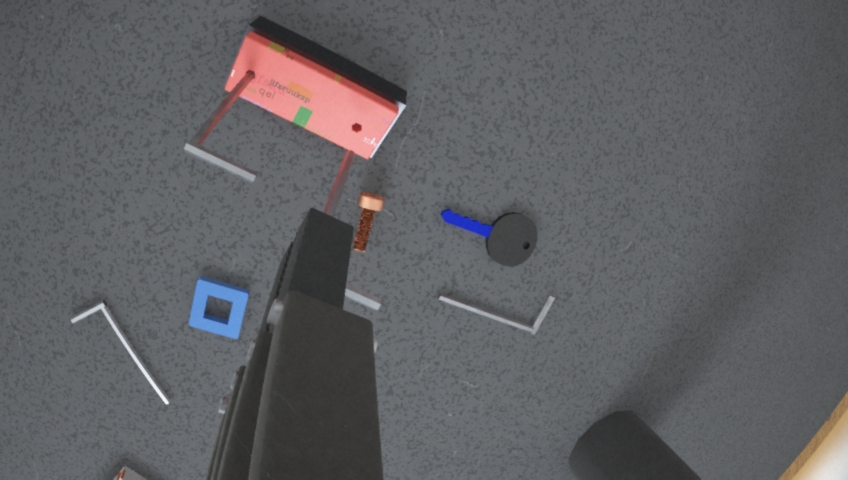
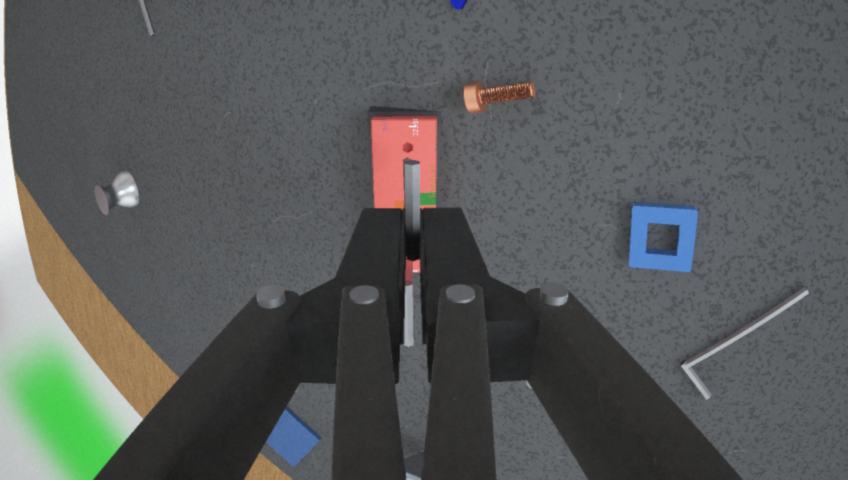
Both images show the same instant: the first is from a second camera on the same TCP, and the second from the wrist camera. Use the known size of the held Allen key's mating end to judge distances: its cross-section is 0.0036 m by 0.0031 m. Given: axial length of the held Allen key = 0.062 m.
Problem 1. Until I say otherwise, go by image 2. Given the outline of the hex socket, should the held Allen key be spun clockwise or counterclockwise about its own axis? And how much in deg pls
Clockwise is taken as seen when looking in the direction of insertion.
Clockwise, 0.1°
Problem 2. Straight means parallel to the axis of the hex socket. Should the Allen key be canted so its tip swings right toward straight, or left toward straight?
Right
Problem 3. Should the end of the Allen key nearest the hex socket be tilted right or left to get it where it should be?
right
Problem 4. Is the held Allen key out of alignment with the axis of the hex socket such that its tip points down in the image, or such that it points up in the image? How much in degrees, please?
Up, 3.3°
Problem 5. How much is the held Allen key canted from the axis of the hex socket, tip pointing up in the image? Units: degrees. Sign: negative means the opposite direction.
+3.3
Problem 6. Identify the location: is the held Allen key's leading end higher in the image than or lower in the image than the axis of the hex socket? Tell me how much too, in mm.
Higher, 0.2 mm
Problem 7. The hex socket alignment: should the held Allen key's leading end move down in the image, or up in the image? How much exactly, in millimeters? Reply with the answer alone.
Down, 0.2 mm
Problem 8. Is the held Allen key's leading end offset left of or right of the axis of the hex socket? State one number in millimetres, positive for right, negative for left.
0.0
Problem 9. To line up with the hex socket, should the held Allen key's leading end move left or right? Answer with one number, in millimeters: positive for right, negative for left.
0.0
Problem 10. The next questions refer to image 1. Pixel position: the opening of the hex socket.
(356, 127)
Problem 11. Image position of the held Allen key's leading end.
(350, 153)
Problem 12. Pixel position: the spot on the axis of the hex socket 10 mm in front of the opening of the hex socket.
(353, 140)
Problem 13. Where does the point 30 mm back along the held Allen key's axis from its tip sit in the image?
(332, 203)
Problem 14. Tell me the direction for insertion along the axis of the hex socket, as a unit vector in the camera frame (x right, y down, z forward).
[0.00, -0.66, 0.75]
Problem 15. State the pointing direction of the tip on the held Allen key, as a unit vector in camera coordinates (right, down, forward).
[0.06, -0.65, 0.75]
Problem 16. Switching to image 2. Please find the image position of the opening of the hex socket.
(407, 147)
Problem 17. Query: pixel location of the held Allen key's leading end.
(407, 161)
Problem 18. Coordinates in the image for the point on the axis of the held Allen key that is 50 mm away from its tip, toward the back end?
(411, 229)
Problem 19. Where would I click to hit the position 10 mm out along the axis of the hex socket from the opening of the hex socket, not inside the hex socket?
(407, 154)
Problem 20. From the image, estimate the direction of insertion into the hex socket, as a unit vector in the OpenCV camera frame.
[-0.02, -0.43, 0.90]
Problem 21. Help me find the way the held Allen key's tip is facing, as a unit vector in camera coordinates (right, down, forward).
[-0.05, -0.48, 0.87]
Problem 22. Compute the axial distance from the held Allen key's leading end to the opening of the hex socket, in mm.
20.0 mm
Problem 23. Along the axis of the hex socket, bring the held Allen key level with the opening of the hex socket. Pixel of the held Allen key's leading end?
(407, 147)
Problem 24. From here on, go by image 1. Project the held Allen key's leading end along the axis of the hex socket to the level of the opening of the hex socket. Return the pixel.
(357, 128)
